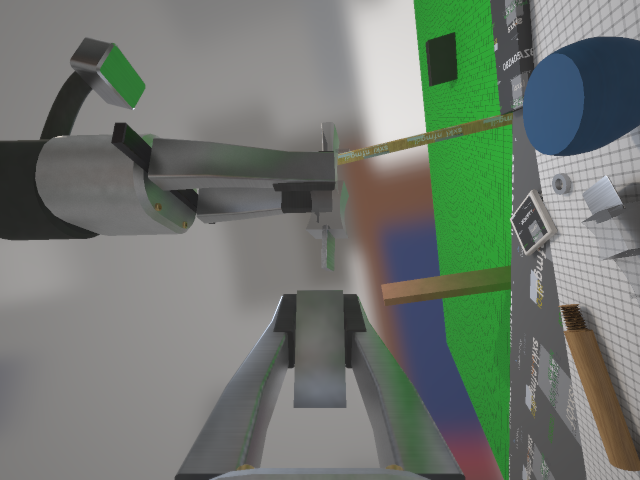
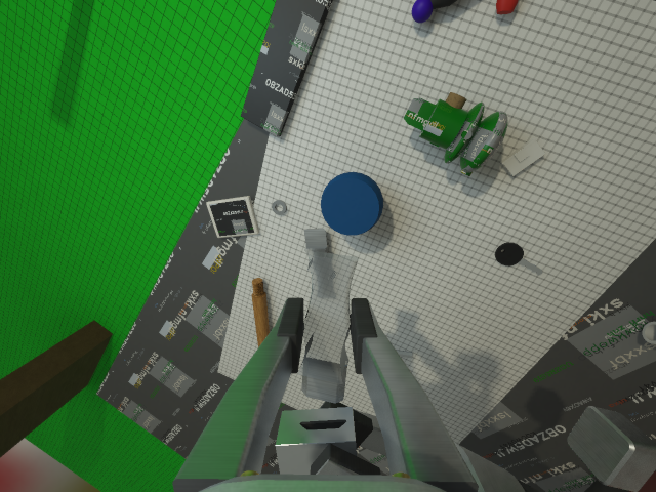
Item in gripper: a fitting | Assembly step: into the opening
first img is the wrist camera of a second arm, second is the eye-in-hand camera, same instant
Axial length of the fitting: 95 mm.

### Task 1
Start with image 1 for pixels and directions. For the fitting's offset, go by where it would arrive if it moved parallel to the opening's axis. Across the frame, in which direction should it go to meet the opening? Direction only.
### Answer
left
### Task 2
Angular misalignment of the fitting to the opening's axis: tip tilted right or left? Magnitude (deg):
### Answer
2° left
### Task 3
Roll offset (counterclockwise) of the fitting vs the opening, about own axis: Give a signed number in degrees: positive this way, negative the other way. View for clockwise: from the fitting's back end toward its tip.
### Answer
-12
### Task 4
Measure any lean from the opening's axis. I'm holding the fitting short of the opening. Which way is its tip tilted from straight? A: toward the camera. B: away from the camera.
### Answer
B
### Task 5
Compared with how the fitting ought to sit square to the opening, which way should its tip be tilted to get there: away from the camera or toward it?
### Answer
Toward it
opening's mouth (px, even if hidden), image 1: (319, 295)
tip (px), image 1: (327, 269)
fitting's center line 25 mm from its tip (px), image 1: (328, 231)
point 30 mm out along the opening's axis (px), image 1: (319, 249)
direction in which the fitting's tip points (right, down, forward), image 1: [-0.03, 0.98, -0.20]
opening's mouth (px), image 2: (323, 425)
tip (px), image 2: (321, 397)
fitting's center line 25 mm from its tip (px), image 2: (324, 364)
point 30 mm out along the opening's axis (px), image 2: (319, 386)
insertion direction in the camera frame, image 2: [0.07, 0.96, 0.27]
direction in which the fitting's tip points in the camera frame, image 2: [-0.08, 0.97, 0.25]
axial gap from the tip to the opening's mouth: 16.2 mm
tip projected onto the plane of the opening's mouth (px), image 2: (323, 417)
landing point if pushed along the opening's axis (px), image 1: (327, 295)
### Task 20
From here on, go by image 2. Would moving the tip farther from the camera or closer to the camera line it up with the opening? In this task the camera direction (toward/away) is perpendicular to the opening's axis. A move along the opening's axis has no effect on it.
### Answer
closer
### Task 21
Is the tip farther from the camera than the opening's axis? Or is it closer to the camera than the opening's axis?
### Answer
farther
